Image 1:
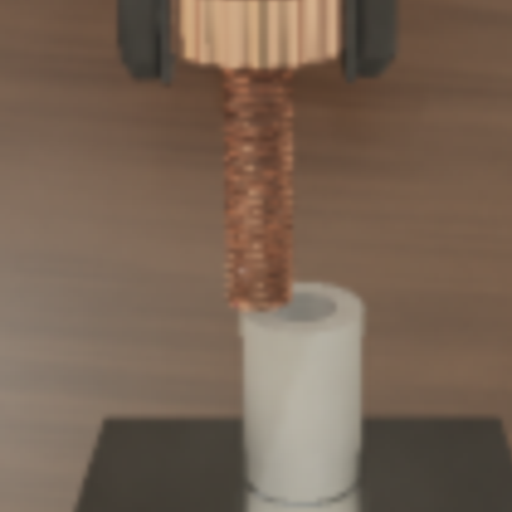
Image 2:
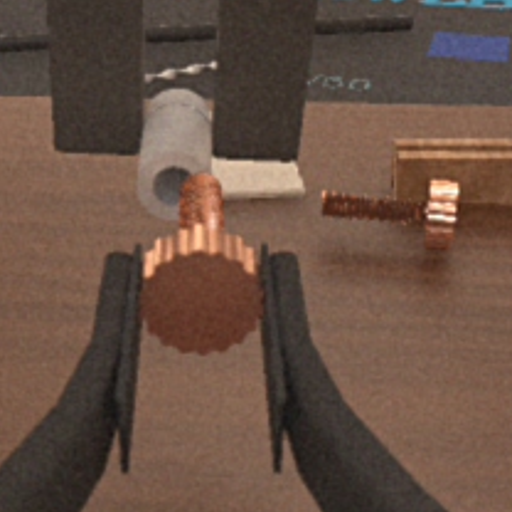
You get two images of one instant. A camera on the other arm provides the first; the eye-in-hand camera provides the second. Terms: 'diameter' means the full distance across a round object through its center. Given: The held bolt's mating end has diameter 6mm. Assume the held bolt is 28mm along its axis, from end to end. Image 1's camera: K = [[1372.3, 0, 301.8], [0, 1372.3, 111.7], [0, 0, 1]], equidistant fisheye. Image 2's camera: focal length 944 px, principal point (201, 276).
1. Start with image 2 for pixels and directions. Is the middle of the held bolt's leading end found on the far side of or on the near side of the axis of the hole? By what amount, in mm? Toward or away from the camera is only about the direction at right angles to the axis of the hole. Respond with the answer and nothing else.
far side, 0.1 mm

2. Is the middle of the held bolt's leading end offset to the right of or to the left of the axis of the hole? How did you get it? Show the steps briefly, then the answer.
Tip at (200, 190), hole at (174, 186)
Gap along the axis ≈ 0.8 mm
Pushed straight in, it lands at (200, 187)
Its miss has a component of 26.4 px right
Scale that way ≈ 7.2 px/mm
Offset = 26.4 / 7.2 = 3.7 mm
Final answer: right
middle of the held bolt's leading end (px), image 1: (260, 298)
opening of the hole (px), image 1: (302, 307)
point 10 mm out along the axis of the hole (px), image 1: (302, 201)
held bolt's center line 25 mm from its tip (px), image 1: (257, 20)
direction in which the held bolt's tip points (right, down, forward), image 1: [0.00, 0.96, 0.29]
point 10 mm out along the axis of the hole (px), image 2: (172, 221)
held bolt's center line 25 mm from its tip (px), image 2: (200, 288)
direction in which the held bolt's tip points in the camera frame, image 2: [0.00, -0.53, 0.85]
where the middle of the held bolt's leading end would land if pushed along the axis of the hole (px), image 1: (260, 307)
